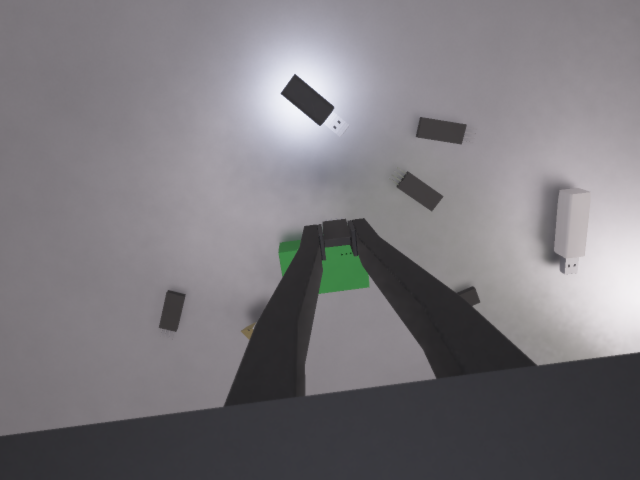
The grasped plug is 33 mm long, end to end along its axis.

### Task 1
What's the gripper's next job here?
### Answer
Move the grasped plug 2.3 mm to the right and 30.2 mm further from the camera. Then guide it straight in.
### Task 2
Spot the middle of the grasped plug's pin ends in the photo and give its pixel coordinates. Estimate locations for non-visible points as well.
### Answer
(333, 219)
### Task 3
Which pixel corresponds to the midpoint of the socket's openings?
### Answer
(348, 253)
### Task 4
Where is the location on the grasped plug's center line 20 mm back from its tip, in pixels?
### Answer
(335, 232)
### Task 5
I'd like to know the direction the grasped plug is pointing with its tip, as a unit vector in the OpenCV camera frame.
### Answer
[-0.01, -0.31, 0.95]
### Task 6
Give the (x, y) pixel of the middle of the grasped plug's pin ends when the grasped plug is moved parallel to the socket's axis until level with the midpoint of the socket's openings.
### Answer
(330, 206)
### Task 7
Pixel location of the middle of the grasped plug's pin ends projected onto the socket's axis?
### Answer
(354, 271)
